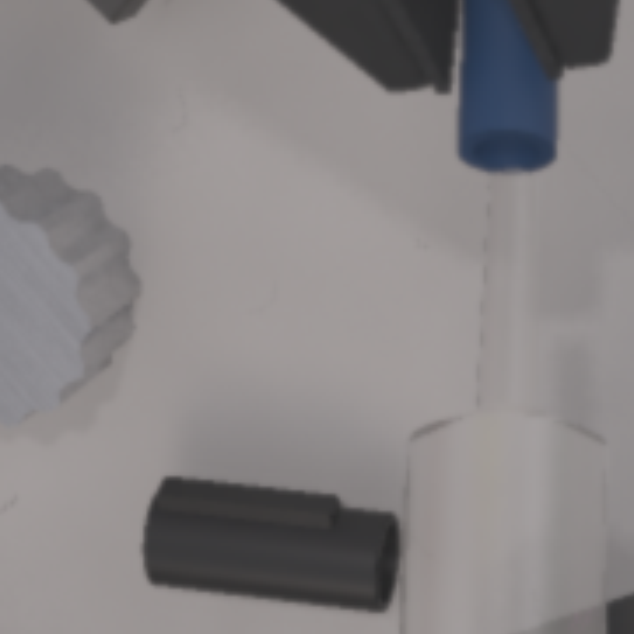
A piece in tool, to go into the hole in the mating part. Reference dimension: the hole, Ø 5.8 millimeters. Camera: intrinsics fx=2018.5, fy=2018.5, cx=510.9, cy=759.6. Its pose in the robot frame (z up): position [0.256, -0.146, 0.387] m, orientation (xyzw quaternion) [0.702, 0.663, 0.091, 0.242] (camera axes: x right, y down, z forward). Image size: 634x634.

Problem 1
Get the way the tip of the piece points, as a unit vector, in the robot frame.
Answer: [-0.80, -0.01, -0.60]
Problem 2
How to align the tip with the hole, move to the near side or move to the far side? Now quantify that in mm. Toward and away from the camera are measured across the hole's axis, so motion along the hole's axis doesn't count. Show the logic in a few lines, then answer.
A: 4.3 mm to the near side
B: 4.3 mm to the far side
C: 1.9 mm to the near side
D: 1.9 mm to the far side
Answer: Tip at x=513, y=181, hole at x=506, y=152
Gap along the axis ≈ 4.6 mm
Pushed straight in, it lands at x=515, y=129
Its miss has a component of 23.2 px to the near side
Scale that way ≈ 5.34 px/mm
Offset = 23.2 / 5.34 = 4.3 mm
Answer: B
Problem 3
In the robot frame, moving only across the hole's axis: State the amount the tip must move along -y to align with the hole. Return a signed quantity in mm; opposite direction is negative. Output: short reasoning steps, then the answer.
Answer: Move right ≈ -0.7 mm, along [0.14, 0.97, -0.19]
Move to the far side ≈ 4.3 mm, along [0.58, -0.23, -0.78]
y: -0.7 × 0.97 + 4.3 × -0.23 = -1.7 mm
Answer: 1.7
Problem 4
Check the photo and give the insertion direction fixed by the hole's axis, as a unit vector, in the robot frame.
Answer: [-0.80, 0.00, -0.59]
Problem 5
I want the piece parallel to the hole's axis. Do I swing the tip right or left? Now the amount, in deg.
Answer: 0°
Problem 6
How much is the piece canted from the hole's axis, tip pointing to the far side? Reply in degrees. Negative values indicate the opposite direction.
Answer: 0
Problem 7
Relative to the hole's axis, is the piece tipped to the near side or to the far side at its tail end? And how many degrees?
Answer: 0°
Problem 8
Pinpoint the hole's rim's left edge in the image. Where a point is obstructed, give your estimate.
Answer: x=473, y=151
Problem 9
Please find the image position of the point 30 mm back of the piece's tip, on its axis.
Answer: x=505, y=526
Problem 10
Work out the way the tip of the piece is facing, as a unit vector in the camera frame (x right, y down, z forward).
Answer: [0.02, -0.99, 0.16]
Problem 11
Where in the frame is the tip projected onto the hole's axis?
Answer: x=505, y=203
